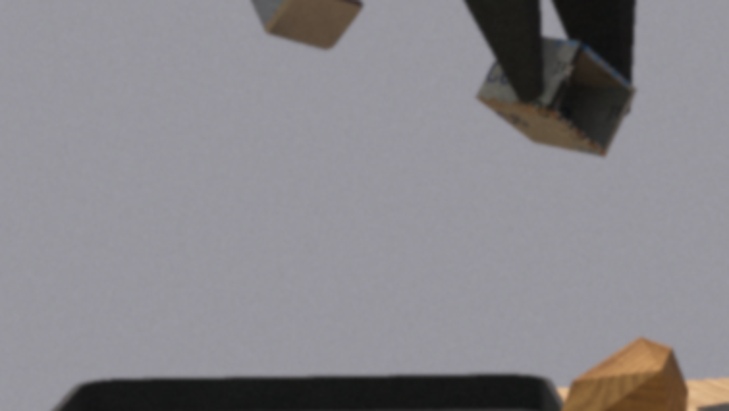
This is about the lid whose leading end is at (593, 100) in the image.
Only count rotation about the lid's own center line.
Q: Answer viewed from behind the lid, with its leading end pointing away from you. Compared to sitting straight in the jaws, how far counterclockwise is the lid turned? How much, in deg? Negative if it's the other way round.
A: +20

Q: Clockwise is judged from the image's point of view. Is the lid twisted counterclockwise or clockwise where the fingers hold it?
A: Clockwise

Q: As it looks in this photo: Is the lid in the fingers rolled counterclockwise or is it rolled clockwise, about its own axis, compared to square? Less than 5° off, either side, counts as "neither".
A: Clockwise

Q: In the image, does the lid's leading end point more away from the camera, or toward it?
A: Toward
